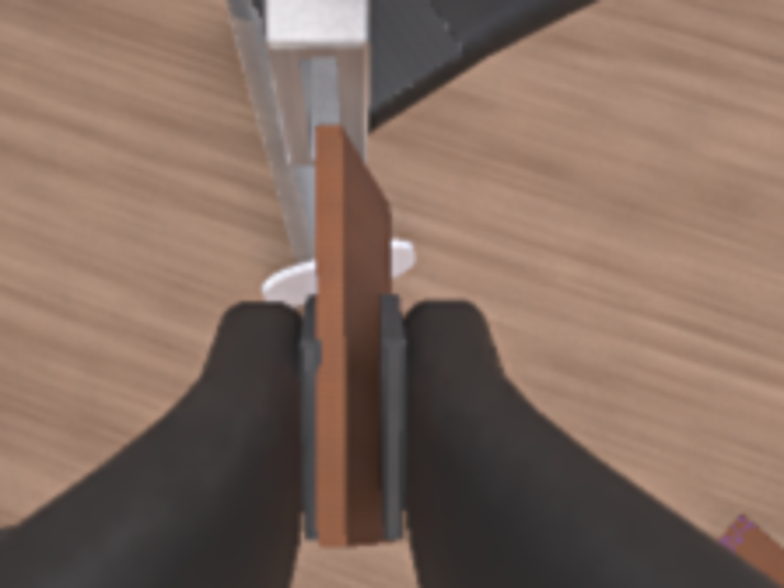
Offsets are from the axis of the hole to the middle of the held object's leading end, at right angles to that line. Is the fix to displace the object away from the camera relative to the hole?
No
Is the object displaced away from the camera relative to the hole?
Yes
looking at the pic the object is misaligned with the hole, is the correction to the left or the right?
to the left
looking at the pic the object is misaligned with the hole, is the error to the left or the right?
to the right
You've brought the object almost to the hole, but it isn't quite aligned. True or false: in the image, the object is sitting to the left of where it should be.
False
